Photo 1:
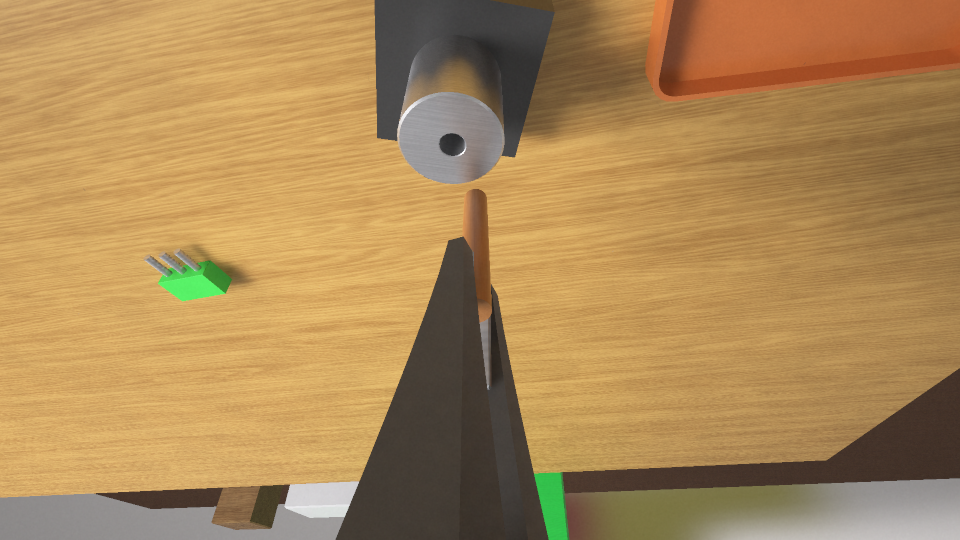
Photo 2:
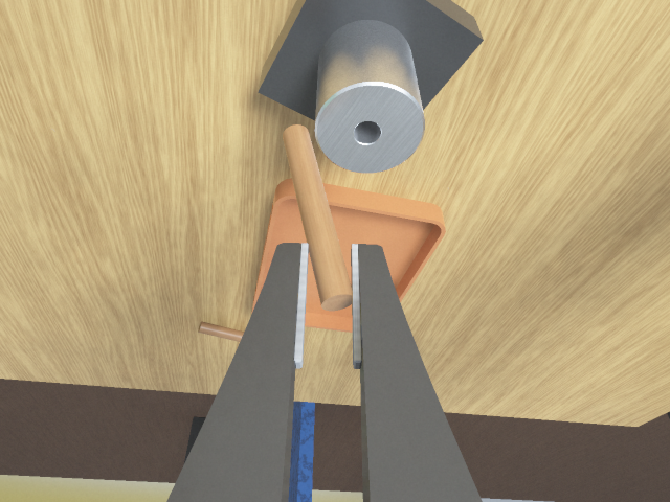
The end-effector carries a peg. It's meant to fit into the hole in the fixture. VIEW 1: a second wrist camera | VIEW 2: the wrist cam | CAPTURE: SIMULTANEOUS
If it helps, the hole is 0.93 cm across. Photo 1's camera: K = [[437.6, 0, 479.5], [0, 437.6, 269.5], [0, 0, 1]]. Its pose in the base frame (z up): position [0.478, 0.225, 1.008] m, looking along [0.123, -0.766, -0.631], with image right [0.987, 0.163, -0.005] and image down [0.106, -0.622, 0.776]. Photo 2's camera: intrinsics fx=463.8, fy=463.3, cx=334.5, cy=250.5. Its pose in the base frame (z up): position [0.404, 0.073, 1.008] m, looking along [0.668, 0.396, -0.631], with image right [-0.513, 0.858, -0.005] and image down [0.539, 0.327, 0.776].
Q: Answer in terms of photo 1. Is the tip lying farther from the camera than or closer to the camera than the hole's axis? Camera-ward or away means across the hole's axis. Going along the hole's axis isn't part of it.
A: Farther
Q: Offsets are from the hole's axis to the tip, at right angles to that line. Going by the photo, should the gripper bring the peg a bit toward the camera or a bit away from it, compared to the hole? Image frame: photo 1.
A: A bit toward the camera, 22.5 mm.
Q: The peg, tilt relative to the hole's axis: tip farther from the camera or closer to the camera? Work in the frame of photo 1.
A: Farther
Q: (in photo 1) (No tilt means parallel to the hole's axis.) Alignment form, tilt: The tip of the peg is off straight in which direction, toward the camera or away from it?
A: The tip is off straight by 14.2° away from the camera.
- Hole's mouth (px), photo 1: (452, 145)
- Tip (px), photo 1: (475, 199)
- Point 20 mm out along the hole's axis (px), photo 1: (449, 182)
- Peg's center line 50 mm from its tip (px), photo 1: (475, 277)
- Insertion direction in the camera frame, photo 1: [0.00, -0.78, 0.63]
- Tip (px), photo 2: (295, 135)
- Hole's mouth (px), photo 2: (367, 133)
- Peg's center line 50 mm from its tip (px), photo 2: (326, 256)
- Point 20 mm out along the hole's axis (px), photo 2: (369, 172)
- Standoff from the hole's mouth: 0.24 cm
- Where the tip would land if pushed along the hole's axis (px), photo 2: (296, 130)
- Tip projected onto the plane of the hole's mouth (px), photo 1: (475, 195)
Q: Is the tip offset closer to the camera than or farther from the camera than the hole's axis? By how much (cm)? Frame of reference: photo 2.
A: Closer, 0.05 cm
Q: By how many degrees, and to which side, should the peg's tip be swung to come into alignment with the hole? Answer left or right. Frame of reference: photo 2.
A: 13.0 degrees, right
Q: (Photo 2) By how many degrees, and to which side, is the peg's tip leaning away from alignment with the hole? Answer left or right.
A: 13.0 degrees, left
